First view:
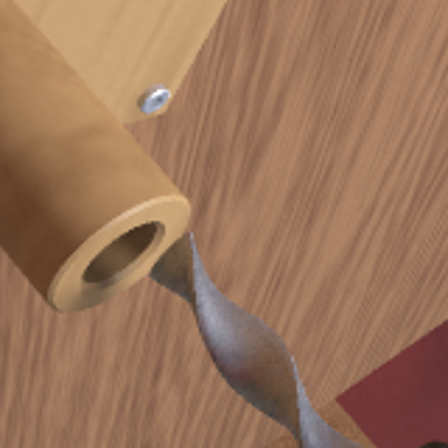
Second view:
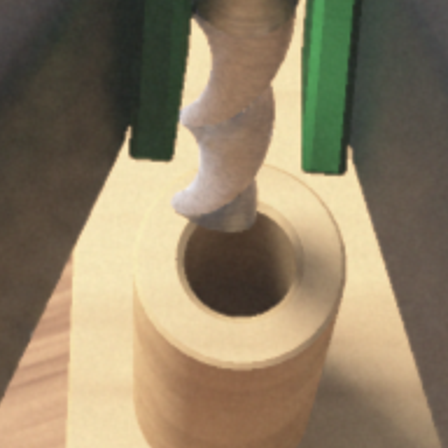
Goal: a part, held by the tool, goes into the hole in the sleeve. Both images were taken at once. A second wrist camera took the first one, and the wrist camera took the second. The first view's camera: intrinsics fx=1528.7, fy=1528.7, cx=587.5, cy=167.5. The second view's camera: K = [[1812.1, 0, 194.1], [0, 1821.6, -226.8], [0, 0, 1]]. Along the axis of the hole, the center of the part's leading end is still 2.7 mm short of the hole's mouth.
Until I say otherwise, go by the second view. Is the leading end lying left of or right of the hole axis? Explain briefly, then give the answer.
Leading end at [213, 210], hole at [240, 259]
Gap along the axis ≈ 2.7 mm
Pushed straight in, it lands at [211, 223]
Its miss has a component of 32.1 px left
Scale that way ≈ 12.94 px/mm
Offset = 32.1 / 12.94 = 2.5 mm
Answer: Left
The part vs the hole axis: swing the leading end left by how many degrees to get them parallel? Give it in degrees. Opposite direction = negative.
-1
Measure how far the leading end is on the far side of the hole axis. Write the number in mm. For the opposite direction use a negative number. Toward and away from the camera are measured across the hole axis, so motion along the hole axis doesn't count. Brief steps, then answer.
The second view: leading end at [213, 210], hole at [240, 259]
The first view: leading end at [170, 254], hole at [123, 256]
Let g be the gap along the axis, d the offset away from the second view's camera, and s the offset to the right in the second view
s ≈ -2.5 mm
In the second view it looks 3.3 mm out along the axis: 0.35 g + 0.94 d + 0.02 s = 3.3
In the first view it looks 2.6 mm out along the axis: 0.93 g + 0.27 d + 0.24 s = 2.6
Solving: g = 2.7 mm, d = 2.6 mm
Answer: 2.6
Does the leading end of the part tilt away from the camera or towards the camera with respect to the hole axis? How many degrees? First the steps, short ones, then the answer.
If it were straight, the part would be seen about 22° from end-on
It's seen about 20° from end-on
Its rear end leans 22 - 20 = 2° towards the camera, so its leading end points away from the camera
Answer: Away, 2°
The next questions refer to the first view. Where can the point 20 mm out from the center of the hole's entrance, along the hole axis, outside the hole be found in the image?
[250, 407]
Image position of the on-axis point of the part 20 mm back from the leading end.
[292, 408]
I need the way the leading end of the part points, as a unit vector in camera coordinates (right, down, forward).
[-0.65, -0.72, 0.23]
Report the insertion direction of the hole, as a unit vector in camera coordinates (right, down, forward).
[-0.67, -0.71, 0.22]
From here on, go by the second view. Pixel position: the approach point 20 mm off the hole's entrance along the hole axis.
[254, 153]
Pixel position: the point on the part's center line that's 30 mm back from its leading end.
[237, 42]
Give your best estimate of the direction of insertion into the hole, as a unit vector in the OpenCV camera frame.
[-0.03, 0.57, 0.82]
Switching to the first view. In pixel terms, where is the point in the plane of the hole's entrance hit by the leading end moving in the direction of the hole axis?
[153, 234]
